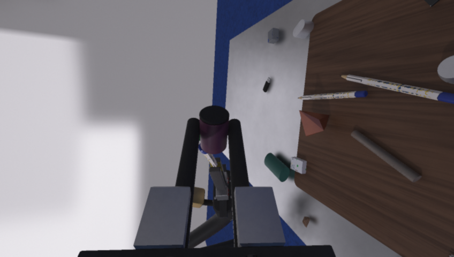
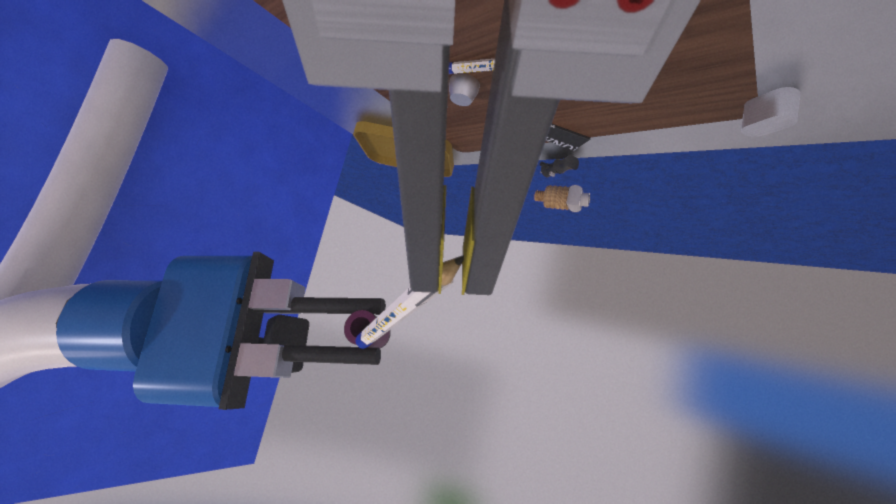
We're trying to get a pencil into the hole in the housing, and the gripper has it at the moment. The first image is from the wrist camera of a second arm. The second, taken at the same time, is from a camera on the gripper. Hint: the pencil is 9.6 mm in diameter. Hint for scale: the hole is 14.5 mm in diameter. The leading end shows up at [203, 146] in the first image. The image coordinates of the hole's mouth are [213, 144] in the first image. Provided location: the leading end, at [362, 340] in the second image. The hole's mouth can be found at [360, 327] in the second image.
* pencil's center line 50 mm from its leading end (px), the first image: [209, 155]
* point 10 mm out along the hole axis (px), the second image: [355, 325]
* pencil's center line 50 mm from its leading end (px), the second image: [383, 323]
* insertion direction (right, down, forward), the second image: [0.13, 0.33, 0.93]
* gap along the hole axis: 10.0 mm
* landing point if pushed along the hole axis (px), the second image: [367, 342]
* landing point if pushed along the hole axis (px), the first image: [202, 139]
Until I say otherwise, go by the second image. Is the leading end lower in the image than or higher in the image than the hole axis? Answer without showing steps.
lower
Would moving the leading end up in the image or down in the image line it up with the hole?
up
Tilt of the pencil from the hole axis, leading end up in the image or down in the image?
down
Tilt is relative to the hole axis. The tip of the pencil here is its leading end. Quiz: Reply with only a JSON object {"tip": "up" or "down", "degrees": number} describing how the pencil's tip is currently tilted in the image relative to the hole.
{"tip": "down", "degrees": 15}
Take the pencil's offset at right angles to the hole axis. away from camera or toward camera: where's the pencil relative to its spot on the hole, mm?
toward camera, 9.2 mm
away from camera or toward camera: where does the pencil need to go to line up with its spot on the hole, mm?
away from camera, 9.2 mm
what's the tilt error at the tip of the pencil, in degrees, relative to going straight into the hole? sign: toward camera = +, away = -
-28°
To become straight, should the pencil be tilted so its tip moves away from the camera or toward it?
It should be tilted so its tip moves toward the camera.
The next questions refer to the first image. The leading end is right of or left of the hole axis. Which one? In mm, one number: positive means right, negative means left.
-9.7
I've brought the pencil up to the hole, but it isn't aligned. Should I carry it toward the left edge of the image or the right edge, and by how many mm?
The right edge, 9.7 mm
